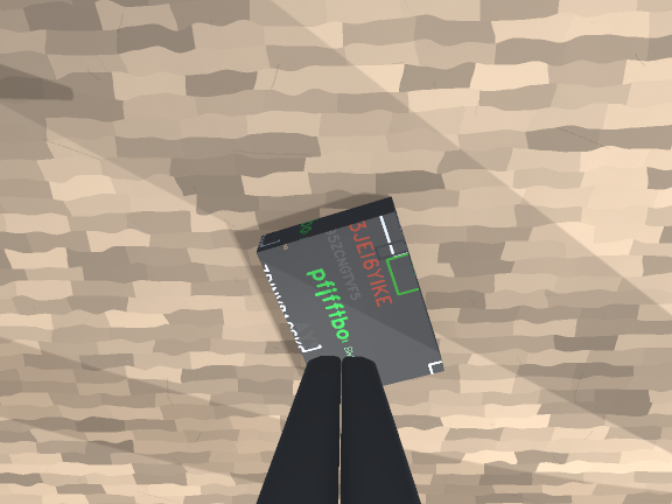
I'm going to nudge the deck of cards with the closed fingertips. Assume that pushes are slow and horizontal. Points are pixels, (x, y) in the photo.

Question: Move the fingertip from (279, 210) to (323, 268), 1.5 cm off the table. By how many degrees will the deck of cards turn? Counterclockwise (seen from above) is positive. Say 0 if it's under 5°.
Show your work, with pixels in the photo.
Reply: In the photo, it goes mostly down.
The center of mass is at (355, 304). Projected to the push's height, it's at (355, 310).
The push's line passes through the center of mass.
Pushing down, through the center of mass, slides it with almost no turn.
Answer: 0
